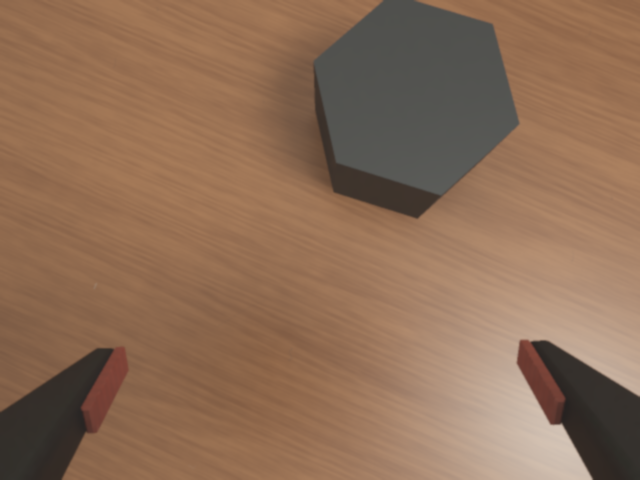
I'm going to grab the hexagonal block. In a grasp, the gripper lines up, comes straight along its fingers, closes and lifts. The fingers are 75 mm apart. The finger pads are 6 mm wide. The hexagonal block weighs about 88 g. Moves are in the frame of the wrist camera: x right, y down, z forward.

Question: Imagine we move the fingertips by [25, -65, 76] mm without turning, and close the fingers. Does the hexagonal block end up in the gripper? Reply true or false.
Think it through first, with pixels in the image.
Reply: Open fingertips: [283, 109] and [514, 105]
Their height above the table: 17 mm
Way in: clear.
The fingers overlap it by 28 mm from their tips.
Width at the pads: 55 mm
Once gripped, the pads press on it about 10° from head-on.
Weight: about 88 g
Center of mass: [405, 116]
The pads can hold that.
Answer: true

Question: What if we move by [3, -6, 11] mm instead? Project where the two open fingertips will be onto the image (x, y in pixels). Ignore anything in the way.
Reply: [160, 321] and [516, 314]

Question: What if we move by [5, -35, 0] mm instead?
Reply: [152, 175] and [542, 168]

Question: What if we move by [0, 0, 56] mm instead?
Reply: [192, 318] and [450, 313]

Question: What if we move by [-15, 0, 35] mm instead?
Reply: [113, 329] and [410, 324]
